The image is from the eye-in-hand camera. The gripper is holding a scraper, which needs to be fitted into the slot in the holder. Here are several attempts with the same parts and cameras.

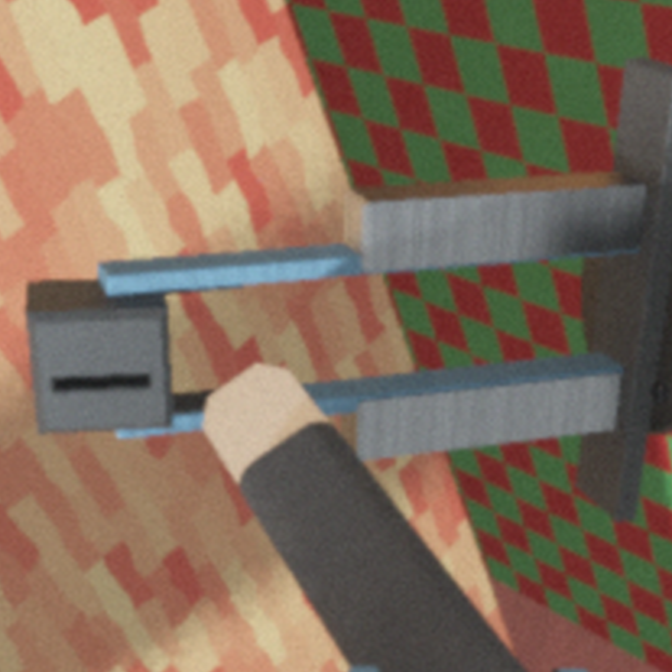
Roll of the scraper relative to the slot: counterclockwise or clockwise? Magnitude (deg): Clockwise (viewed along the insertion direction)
counterclockwise, 31°
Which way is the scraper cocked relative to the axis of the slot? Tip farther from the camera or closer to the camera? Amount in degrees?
closer, 6°
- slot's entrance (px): (102, 383)
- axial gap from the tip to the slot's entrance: 30.1 mm

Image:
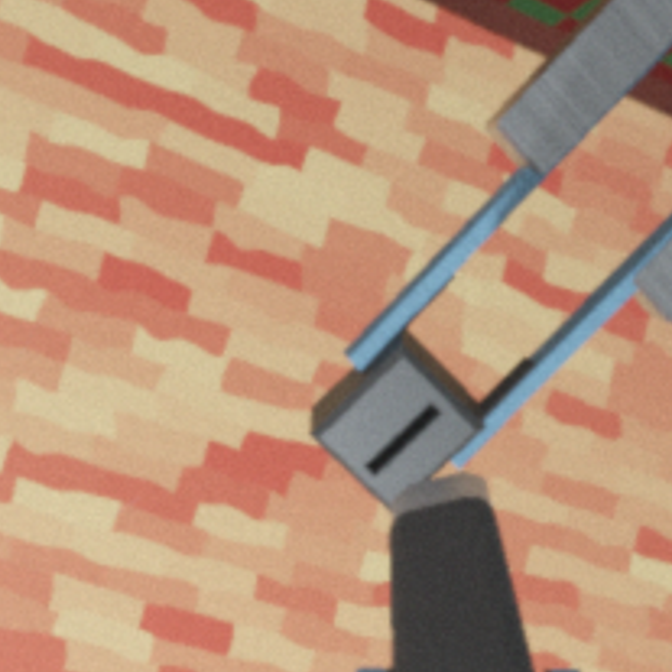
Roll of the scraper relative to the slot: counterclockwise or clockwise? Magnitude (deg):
clockwise, 30°
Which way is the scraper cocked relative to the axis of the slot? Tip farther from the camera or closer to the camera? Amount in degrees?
farther, 2°
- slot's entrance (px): (402, 440)
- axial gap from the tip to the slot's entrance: 27.0 mm

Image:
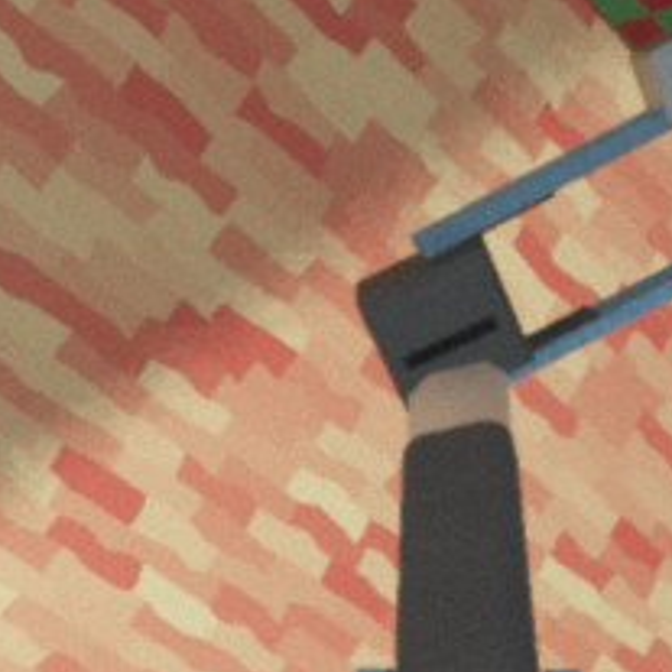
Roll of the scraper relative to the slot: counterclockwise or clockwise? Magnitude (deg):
clockwise, 10°
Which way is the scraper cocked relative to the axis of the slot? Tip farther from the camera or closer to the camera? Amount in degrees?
closer, 8°
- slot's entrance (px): (450, 344)
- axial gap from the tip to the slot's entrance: 18.6 mm

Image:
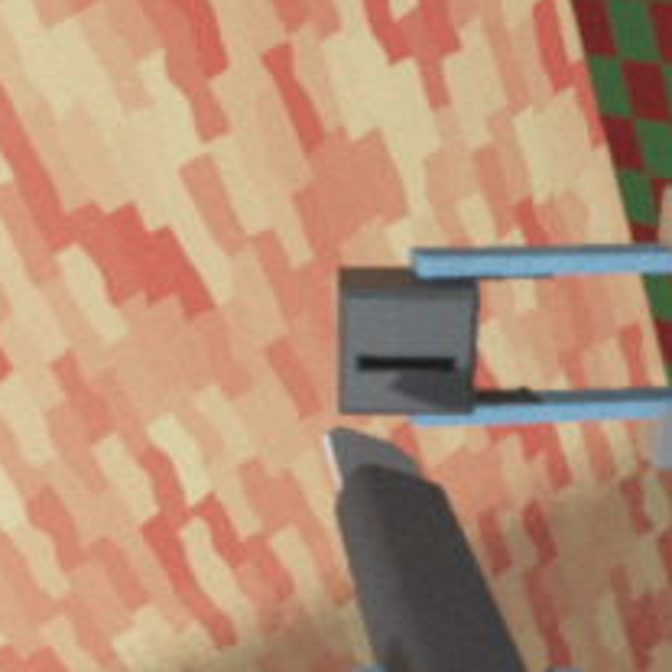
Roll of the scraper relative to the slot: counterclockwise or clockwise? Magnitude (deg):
clockwise, 19°
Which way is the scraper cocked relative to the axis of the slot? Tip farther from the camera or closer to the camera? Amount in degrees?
closer, 3°
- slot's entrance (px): (406, 364)
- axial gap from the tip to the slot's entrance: 17.4 mm
